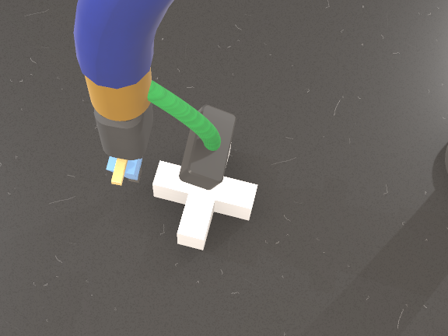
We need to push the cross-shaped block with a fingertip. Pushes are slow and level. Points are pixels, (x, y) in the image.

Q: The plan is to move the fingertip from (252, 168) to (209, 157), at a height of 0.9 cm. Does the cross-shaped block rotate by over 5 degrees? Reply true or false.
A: true
